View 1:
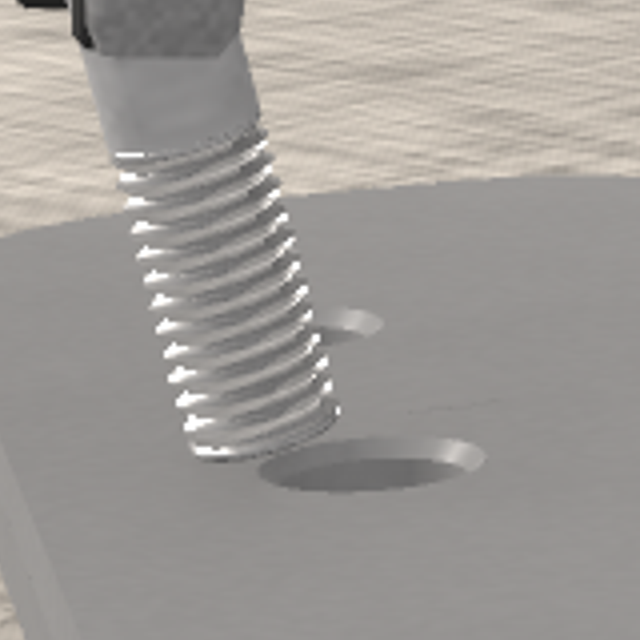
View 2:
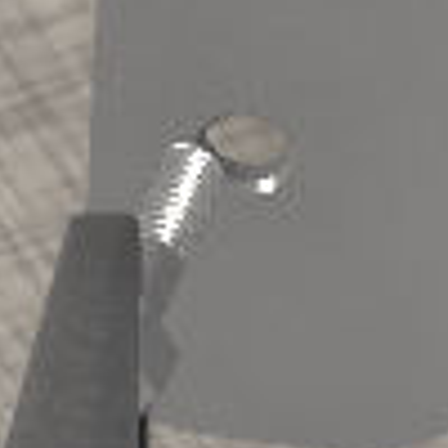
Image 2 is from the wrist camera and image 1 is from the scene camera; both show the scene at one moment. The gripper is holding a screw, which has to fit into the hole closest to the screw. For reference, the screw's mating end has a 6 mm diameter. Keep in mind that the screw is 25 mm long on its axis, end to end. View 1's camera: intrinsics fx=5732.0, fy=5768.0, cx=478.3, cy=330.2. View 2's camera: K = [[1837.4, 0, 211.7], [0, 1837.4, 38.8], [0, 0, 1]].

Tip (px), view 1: (266, 434)
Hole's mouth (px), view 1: (371, 463)
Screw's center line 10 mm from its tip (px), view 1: (197, 180)
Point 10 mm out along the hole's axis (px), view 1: (354, 200)
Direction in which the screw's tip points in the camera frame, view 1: [0.24, 0.93, 0.26]
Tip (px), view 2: (193, 168)
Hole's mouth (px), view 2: (244, 154)
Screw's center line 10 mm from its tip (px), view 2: (155, 247)
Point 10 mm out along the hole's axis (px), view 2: (232, 233)
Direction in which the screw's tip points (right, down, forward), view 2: [0.30, -0.57, 0.77]
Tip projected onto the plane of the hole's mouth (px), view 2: (196, 155)
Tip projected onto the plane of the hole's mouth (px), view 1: (269, 479)

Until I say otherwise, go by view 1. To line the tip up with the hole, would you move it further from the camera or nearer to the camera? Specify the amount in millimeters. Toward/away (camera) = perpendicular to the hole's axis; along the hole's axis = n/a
1.4 mm further

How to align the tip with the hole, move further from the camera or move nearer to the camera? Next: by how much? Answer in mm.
1.4 mm further

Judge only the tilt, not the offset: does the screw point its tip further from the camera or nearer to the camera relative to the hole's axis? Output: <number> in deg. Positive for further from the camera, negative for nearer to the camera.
3

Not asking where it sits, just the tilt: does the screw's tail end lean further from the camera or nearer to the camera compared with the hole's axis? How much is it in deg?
3° nearer

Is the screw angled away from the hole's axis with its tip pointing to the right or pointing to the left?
Right
